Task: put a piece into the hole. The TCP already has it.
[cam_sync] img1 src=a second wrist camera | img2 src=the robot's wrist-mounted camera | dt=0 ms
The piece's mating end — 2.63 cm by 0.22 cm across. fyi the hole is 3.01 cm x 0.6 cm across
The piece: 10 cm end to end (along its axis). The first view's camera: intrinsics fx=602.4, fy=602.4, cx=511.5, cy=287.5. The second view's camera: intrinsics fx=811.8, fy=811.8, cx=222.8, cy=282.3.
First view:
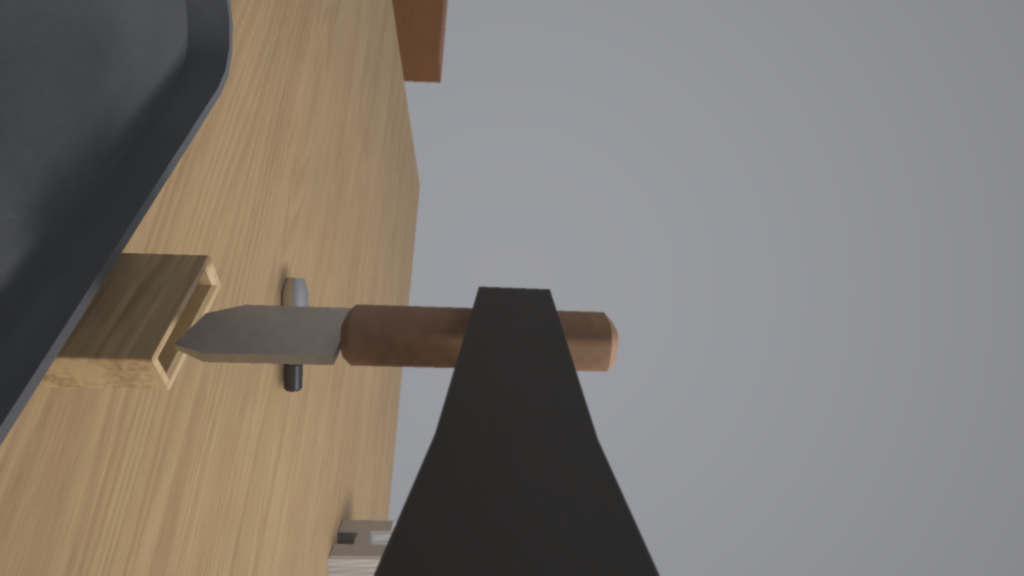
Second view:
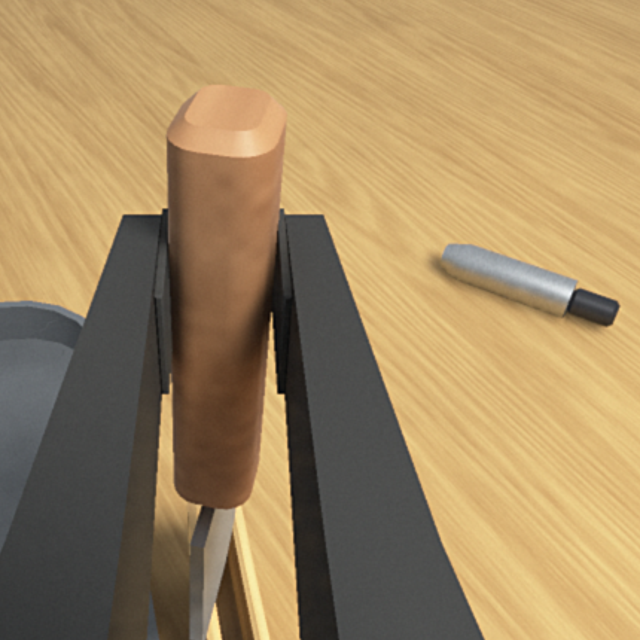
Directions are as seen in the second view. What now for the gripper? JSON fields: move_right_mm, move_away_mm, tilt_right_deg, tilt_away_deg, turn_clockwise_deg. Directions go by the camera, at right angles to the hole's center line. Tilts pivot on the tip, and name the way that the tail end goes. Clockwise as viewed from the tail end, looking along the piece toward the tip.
{"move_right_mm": 2.5, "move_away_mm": 7.5, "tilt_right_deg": -2, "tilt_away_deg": -2, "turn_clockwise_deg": -22}
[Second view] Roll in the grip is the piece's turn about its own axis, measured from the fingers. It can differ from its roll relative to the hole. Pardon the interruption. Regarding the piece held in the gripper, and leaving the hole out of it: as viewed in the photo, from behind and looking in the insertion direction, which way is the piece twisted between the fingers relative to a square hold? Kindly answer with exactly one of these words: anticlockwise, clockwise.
clockwise
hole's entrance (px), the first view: [190, 318]
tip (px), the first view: [190, 330]
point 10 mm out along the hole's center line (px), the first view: [231, 319]
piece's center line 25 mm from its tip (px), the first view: [300, 333]
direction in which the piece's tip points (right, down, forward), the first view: [-1.00, -0.03, -0.08]
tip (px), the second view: [213, 597]
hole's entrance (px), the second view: [226, 571]
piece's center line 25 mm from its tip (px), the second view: [215, 516]
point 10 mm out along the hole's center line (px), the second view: [226, 543]
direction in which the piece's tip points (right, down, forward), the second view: [-0.02, 0.78, 0.62]
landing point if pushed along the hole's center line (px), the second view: [213, 607]
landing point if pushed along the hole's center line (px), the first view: [173, 329]
